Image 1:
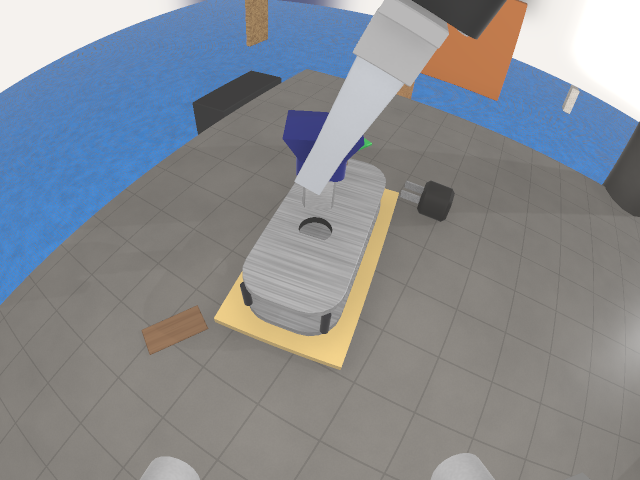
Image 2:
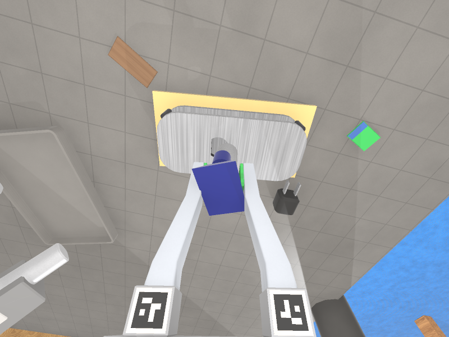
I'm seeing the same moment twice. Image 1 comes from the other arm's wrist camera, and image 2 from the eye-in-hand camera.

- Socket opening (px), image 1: (315, 229)
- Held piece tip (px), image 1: (318, 203)
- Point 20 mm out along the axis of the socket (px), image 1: (317, 204)
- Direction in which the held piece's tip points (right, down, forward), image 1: [-0.06, 0.62, 0.78]
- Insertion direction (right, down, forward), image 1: [-0.05, 0.65, 0.76]
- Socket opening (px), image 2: (217, 147)
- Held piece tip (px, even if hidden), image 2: (226, 152)
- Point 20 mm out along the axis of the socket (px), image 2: (216, 158)
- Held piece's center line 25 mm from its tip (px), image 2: (224, 168)
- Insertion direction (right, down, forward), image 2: [0.03, -0.52, 0.86]
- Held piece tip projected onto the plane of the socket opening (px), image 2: (227, 146)
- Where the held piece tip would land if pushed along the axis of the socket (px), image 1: (317, 219)
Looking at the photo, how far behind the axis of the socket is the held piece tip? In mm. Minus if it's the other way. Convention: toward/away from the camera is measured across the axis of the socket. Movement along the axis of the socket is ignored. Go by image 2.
-2.2
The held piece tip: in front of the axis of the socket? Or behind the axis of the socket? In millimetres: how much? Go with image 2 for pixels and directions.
2.2 mm in front
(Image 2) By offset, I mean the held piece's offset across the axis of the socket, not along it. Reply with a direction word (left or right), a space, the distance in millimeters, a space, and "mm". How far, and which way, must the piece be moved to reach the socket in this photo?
left 7.9 mm
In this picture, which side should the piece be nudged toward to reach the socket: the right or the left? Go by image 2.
It should be nudged toward the left.
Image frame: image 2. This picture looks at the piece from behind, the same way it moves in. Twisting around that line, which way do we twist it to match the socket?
Clockwise.
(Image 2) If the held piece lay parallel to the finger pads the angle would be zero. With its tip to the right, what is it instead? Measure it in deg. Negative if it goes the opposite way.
4
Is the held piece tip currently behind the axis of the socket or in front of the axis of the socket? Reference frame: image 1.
Behind
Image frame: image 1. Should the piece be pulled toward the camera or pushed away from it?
pulled
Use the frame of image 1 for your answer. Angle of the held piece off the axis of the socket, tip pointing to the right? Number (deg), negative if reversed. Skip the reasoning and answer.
0
